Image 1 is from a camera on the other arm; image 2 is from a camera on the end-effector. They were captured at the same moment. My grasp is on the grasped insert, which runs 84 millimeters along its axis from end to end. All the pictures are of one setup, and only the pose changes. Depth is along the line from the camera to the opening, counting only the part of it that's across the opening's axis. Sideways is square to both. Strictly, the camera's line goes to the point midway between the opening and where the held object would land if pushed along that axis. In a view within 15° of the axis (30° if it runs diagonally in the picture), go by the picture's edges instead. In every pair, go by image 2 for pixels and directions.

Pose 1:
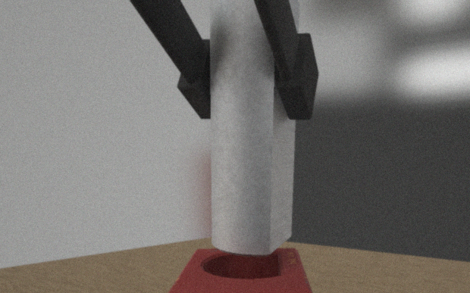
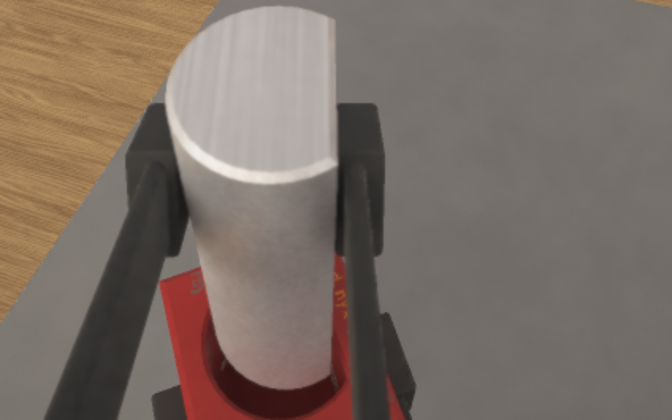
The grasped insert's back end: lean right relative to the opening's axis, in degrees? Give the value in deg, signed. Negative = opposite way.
+2
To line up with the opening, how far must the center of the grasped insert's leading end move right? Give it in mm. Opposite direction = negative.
-1.9
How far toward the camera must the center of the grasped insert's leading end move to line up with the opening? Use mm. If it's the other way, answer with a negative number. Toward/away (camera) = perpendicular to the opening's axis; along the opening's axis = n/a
+1.8
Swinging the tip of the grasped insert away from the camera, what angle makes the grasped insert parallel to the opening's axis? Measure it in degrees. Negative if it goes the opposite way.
-1
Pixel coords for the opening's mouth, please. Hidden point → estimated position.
(282, 332)

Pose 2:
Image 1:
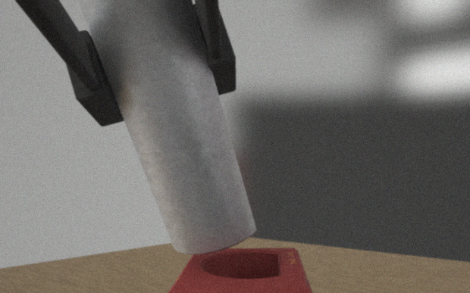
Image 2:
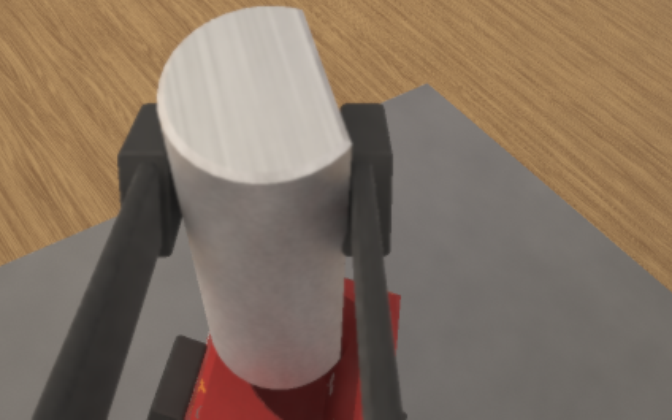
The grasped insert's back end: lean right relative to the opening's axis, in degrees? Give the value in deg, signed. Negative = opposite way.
-10
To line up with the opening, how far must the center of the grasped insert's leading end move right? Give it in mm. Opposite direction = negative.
+11.1
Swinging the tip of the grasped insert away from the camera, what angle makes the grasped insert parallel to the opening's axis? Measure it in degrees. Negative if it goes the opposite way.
-16
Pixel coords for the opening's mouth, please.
(318, 351)

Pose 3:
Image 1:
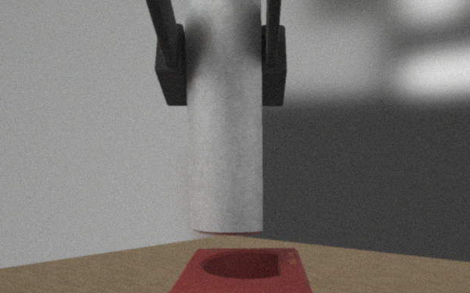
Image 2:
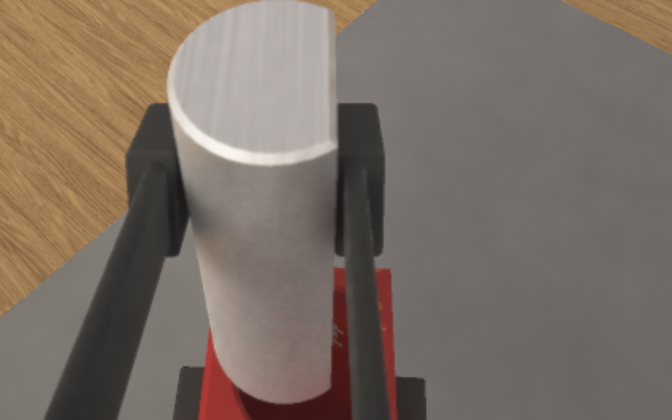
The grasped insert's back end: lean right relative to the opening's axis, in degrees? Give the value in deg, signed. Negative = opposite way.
0
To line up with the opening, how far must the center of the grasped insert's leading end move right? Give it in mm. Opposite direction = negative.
+5.0
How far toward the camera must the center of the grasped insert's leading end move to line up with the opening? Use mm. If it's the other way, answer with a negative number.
+3.4
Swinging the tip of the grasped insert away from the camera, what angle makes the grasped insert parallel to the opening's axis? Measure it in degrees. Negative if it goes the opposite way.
+4
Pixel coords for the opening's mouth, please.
(311, 360)

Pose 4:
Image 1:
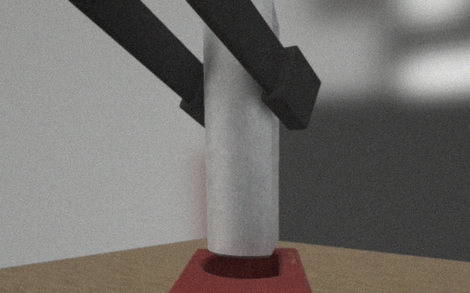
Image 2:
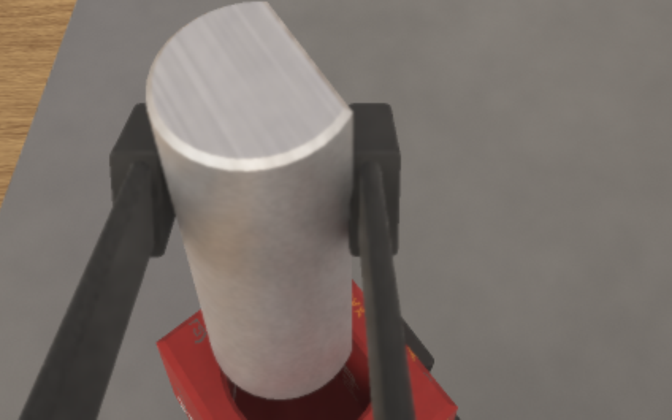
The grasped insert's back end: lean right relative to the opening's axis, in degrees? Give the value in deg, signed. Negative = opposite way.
-1
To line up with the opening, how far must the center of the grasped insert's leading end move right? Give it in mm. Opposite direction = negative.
+3.9
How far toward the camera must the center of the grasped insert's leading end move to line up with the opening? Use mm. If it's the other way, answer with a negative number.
+5.5
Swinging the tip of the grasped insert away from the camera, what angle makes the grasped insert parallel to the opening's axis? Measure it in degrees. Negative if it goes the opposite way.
+3
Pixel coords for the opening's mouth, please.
(303, 351)

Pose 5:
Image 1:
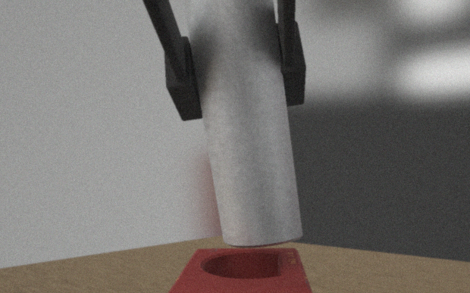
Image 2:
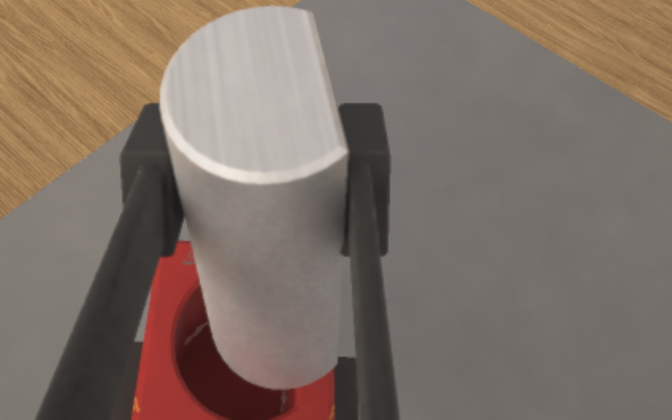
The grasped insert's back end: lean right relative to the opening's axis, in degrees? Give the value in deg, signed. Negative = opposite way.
-8
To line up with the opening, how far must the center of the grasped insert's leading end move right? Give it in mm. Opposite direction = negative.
-5.8
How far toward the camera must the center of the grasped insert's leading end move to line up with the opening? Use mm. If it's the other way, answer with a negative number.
+3.1
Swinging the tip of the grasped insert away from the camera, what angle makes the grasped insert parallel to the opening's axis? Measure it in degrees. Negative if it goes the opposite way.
-2
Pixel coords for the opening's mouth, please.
(252, 335)
